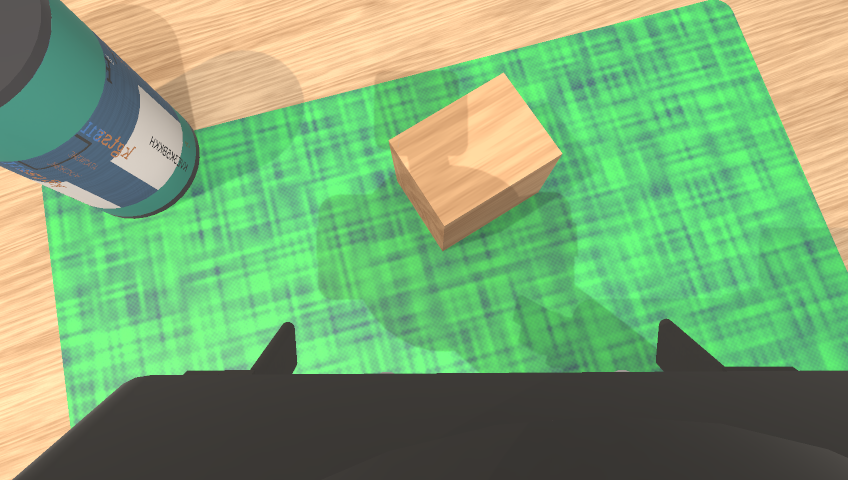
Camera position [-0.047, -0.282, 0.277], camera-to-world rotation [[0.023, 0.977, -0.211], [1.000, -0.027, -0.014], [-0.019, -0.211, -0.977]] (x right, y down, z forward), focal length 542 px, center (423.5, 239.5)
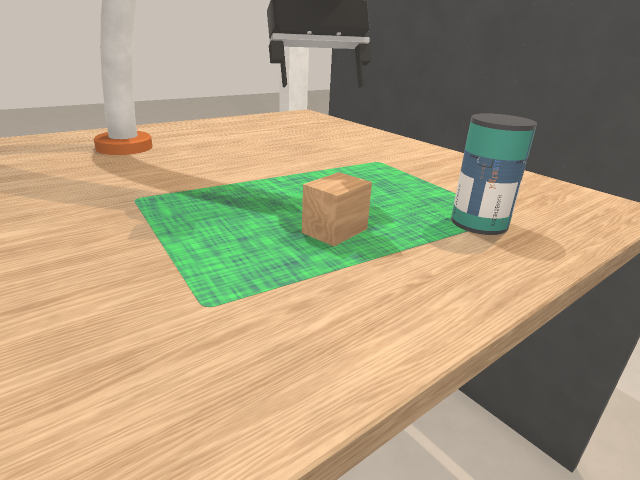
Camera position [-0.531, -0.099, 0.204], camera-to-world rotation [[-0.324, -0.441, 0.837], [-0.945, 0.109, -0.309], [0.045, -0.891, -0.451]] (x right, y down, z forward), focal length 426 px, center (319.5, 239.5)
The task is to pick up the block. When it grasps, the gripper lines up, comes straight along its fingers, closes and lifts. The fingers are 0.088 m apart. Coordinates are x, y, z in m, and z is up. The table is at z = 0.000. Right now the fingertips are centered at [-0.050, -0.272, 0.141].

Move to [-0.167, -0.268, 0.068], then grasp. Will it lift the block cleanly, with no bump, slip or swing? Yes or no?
No

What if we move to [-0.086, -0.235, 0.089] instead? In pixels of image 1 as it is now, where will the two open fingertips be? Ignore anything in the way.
[439, 241] and [689, 238]

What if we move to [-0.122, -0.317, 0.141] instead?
[141, 83] and [461, 78]
